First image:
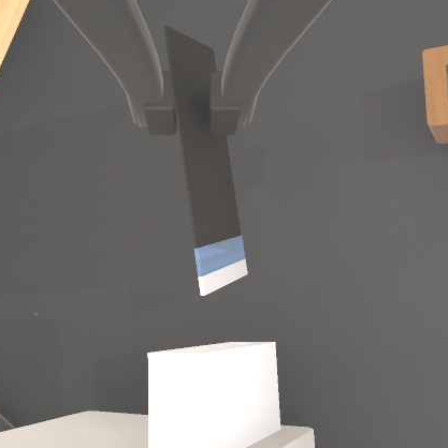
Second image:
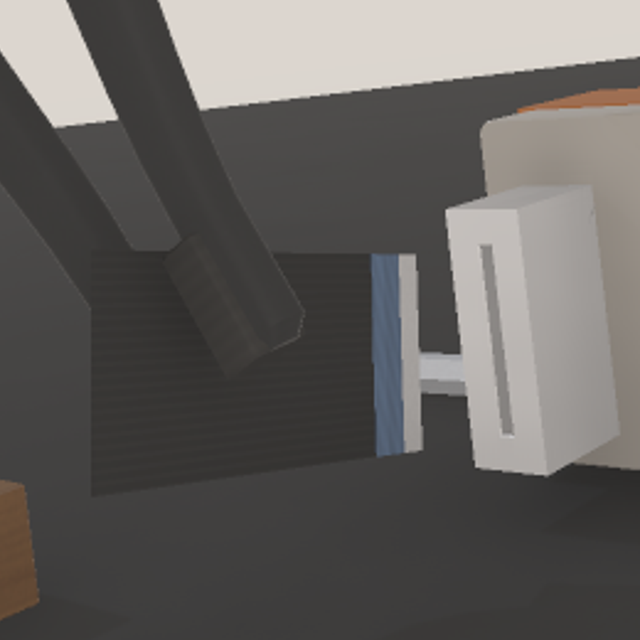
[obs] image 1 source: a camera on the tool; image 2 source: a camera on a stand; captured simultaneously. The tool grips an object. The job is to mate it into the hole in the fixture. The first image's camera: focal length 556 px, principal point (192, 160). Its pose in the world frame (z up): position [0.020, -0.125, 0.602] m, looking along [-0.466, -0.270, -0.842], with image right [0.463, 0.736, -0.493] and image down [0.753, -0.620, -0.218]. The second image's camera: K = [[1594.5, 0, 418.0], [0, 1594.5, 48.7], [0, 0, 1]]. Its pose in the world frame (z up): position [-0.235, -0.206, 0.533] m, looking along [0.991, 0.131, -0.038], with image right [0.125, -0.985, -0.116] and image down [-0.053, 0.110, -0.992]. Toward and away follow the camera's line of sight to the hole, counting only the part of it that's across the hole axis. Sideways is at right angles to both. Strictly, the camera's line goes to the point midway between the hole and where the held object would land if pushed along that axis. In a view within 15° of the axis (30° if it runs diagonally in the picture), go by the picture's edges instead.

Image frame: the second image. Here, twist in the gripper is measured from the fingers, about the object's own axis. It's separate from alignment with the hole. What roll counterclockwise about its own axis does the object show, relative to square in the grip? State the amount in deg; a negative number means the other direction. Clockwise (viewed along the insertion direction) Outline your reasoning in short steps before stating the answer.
Across its leading end, its midline runs from (413, 256) to (419, 448)
Square in the fingers, that would run from (382, 267) to (452, 440)
So it's rolled about 25° clockwise
=> -25

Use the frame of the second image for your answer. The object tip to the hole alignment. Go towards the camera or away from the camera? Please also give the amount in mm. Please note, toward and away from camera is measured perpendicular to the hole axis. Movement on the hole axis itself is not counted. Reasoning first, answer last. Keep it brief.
The second image: leading end at (416, 351), hole at (495, 340)
The first image: leading end at (226, 284), hole at (218, 346)
Let g be the gap along the axis, d the offset away from the second image's camera, and s the offset downward in the second image
s ≈ -3.0 mm
In the second image it looks 10.9 mm out along the axis: 0.62 g + 0.78 d + 0.01 s = 10.9
In the first image it looks 13.9 mm out along the axis: 1.0 g - 0.01 d + 0.06 s = 13.9
Solving: g = 14.1 mm, d = 2.8 mm
=> towards, 2.8 mm

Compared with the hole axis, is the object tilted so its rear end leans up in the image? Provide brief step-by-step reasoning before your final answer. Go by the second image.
Leading end at (416, 351)
50 mm back along its center line: (154, 368)
If it were straight, that would be at (154, 459)
The difference has a component of 83.9 px up in the image
At about 8.68 px/mm, that's 83.9 / 8.68 = 9.7 mm
Its rear end leans asin(9.7 / 50) = 11° that way, so its leading end points down in the image
=> yes

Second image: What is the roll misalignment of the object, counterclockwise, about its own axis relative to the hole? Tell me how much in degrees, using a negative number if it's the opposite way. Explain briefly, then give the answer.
Across its leading end, its midline runs from (413, 256) to (419, 448)
Matched to the hole, that would run from (417, 256) to (415, 448)
So it's rolled about 3° counterclockwise
=> 3
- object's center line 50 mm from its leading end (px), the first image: (196, 75)
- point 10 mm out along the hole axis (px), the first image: (216, 302)
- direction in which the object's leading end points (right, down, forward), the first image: [0.14, 0.99, -0.09]
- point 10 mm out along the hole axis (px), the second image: (455, 358)
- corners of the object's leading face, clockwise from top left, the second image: (410, 256), (416, 256), (422, 448), (416, 448)
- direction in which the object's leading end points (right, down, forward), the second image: [0.61, 0.11, 0.79]
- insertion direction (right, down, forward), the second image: [0.61, -0.10, 0.79]
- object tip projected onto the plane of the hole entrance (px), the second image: (474, 327)
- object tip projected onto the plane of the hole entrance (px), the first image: (229, 347)

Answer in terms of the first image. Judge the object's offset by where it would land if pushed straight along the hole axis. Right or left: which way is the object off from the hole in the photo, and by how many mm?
Right, 2.5 mm

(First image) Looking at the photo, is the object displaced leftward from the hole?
No
